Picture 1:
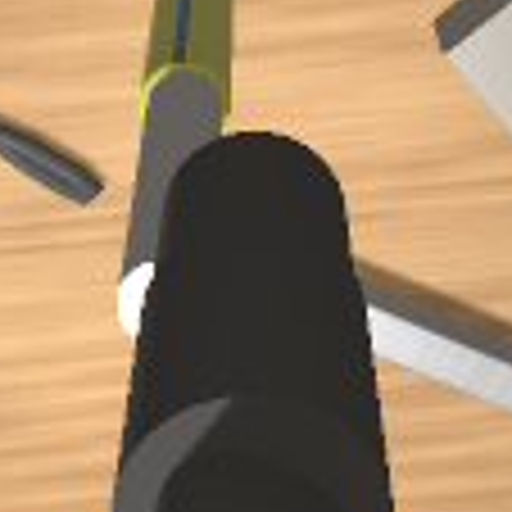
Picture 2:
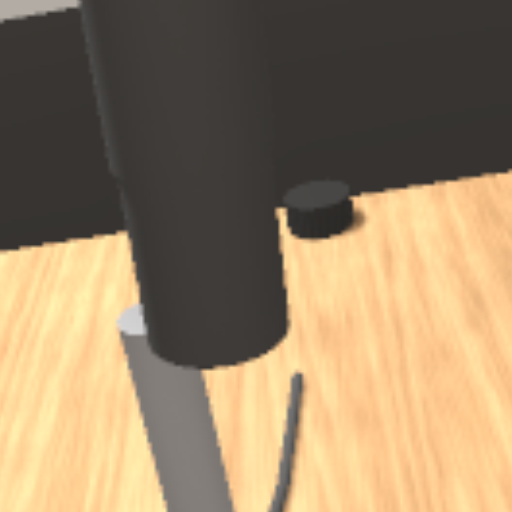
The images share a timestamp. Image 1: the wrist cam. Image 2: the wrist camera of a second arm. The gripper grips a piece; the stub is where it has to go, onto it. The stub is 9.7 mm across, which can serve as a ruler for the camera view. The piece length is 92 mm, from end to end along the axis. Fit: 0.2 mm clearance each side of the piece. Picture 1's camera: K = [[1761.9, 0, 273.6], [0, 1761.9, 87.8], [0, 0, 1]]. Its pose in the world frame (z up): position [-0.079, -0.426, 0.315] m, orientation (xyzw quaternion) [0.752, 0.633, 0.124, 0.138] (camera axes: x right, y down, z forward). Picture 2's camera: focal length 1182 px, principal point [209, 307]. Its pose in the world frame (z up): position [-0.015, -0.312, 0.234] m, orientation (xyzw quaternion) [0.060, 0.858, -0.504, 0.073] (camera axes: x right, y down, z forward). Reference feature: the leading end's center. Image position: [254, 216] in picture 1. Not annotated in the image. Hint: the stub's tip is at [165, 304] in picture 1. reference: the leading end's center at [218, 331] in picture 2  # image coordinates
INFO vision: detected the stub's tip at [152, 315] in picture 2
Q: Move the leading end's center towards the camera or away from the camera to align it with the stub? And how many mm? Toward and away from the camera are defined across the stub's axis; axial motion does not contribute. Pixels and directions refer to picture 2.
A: Away, 11.4 mm
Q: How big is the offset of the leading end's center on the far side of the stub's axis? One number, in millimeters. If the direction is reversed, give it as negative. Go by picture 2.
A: -11.4
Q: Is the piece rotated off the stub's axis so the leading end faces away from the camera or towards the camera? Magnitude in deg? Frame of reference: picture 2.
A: Away, 1 degree
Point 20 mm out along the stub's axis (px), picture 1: [155, 411]
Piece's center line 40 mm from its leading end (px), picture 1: [253, 417]
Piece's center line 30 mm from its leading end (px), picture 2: [184, 102]
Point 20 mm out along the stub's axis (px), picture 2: [118, 179]
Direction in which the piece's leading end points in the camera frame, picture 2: [0.13, 0.86, 0.49]
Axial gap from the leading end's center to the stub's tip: 2.0 mm
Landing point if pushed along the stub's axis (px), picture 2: [221, 344]
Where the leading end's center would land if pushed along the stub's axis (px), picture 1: [254, 207]
